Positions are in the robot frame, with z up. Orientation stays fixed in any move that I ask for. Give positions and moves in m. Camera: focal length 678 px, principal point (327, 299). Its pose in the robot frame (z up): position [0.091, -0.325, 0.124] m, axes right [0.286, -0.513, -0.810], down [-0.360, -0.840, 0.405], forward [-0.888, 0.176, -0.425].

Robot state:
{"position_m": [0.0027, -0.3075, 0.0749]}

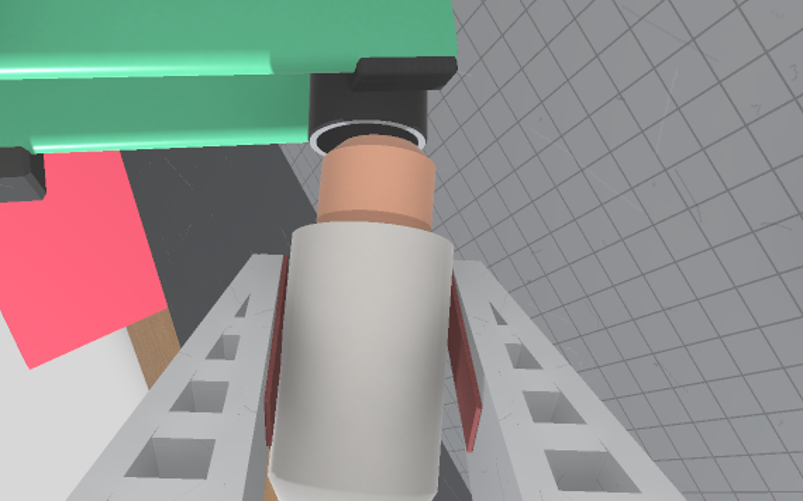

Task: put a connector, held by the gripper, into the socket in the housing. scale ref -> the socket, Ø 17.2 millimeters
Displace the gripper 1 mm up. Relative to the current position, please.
[0.0000, 0.0000, 0.0010]
